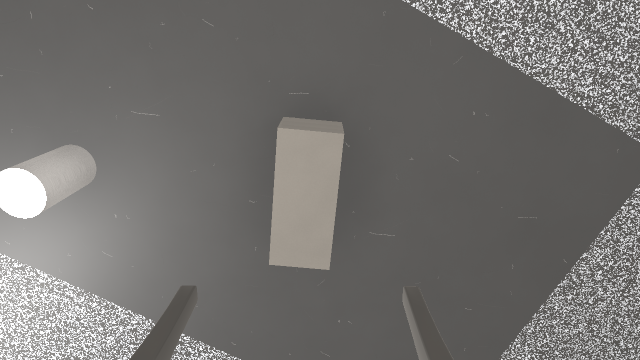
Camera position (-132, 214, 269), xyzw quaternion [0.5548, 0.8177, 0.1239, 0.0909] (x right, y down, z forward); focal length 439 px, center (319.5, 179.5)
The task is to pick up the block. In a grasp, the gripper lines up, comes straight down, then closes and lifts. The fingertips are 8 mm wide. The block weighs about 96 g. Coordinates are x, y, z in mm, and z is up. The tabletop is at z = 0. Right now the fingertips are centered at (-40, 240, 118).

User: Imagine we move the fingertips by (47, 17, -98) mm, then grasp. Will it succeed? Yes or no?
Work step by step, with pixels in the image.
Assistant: Open fingertips: (244, 277) and (370, 277)
Their height above the table: 20 mm
Way in: clear.
Between the pads: nothing. They close 10 mm to the side of it.
Answer: No
